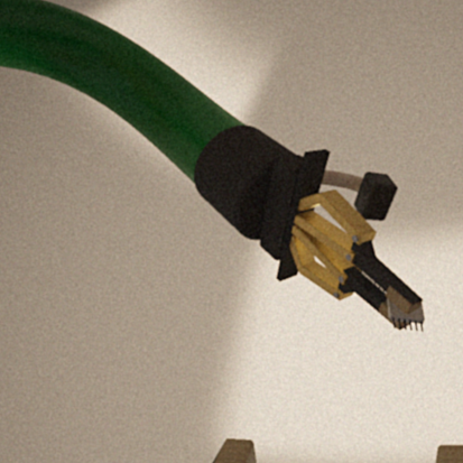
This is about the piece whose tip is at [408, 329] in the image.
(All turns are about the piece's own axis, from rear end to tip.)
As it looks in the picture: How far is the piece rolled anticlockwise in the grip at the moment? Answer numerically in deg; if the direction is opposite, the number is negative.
6
